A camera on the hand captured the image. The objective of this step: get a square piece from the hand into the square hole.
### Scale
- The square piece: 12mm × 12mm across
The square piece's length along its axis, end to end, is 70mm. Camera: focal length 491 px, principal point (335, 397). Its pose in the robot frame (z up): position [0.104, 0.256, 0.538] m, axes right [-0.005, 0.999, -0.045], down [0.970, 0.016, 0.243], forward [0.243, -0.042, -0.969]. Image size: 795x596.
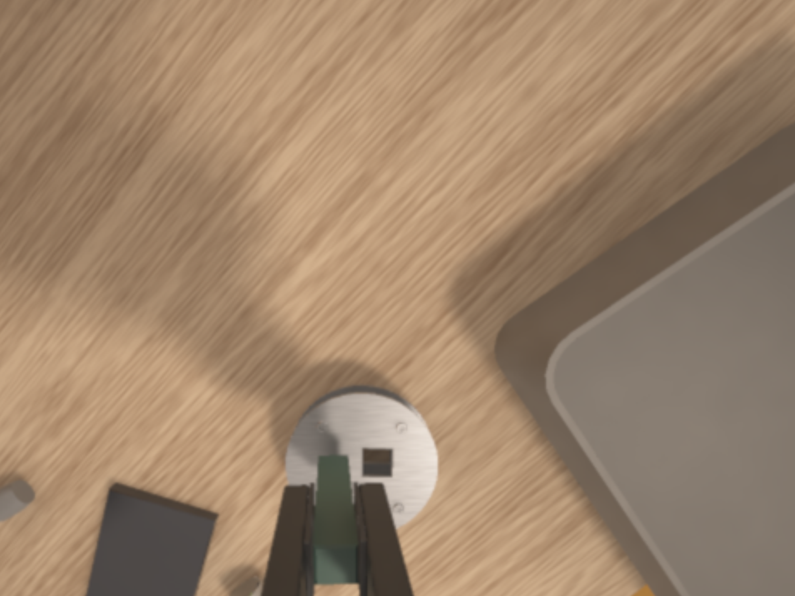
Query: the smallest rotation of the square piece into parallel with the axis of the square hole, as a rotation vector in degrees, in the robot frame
[3, 1, 0]
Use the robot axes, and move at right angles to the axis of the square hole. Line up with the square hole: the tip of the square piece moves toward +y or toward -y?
+y
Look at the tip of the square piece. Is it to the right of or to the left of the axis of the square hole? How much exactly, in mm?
Left, 18 mm
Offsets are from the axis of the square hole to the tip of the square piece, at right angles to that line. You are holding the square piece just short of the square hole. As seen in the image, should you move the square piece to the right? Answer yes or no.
Yes
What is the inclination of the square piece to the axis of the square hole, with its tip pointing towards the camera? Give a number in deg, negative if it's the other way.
-1
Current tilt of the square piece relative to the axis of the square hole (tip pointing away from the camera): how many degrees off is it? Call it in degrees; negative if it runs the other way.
1
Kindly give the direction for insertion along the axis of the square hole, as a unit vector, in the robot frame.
[0.00, 0.00, -1.00]
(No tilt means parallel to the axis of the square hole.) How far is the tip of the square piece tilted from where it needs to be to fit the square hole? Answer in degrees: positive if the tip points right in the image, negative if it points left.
-3°
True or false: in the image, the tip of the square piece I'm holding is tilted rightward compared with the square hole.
False
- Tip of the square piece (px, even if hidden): (333, 468)
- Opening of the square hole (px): (377, 462)
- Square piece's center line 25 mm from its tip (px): (334, 494)
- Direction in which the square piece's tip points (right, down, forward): [-0.01, -0.23, 0.97]
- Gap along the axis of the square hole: 9 mm
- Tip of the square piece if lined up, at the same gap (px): (378, 471)
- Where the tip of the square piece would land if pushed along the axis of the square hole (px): (334, 460)
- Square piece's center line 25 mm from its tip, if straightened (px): (330, 495)
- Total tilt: 3°
